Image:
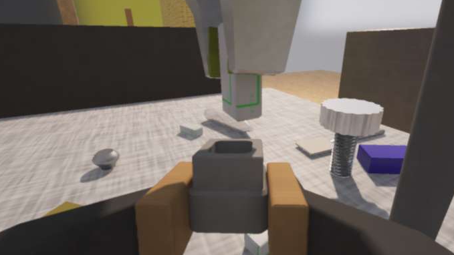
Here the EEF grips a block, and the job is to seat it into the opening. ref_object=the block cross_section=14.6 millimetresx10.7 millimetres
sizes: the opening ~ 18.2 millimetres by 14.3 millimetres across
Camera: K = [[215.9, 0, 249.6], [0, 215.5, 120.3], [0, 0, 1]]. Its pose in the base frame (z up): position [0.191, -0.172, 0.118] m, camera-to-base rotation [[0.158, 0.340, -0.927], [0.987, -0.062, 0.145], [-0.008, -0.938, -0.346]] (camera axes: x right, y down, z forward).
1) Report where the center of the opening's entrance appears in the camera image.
(231, 146)
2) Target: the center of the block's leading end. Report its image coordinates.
(241, 115)
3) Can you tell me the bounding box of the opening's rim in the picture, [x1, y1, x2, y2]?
[205, 140, 252, 153]
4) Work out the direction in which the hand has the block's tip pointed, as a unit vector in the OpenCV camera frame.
[0.01, 0.94, 0.34]
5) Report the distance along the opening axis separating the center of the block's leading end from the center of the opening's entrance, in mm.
10 mm
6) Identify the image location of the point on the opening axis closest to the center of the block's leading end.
(231, 117)
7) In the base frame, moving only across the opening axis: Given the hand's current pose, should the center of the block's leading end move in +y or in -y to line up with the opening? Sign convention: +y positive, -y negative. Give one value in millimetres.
-4
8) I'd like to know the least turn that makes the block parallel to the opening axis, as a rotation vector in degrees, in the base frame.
[-3, -12, 0]
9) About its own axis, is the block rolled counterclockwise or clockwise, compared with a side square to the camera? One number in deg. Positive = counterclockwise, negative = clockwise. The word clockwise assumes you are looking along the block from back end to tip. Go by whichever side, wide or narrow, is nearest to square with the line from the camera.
25
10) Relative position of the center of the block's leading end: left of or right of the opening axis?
right
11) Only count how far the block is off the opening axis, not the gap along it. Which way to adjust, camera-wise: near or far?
Near.
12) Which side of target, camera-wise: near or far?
Far.
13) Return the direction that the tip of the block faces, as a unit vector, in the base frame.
[0.00, 0.00, -1.00]
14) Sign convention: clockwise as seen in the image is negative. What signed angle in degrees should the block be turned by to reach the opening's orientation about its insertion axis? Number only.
-29
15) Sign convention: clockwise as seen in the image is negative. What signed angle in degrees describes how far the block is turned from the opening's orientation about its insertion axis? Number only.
29
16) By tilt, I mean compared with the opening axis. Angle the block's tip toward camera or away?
toward
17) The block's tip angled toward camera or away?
away
